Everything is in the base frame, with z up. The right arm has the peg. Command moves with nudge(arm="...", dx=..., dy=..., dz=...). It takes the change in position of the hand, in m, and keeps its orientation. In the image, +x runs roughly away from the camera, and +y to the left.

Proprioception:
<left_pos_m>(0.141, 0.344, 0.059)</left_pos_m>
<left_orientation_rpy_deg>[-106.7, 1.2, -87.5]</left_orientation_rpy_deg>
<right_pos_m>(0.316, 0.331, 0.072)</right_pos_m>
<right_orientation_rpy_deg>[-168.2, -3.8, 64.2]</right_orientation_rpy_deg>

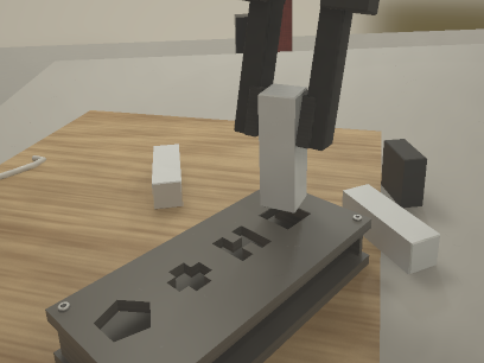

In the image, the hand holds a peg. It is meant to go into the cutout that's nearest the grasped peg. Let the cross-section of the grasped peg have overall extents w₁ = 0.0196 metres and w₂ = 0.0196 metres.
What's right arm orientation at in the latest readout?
[-168.2, -3.8, 64.2]

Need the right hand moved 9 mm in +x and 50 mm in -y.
nudge(arm="right", dx=0.009, dy=-0.050, dz=0.000)
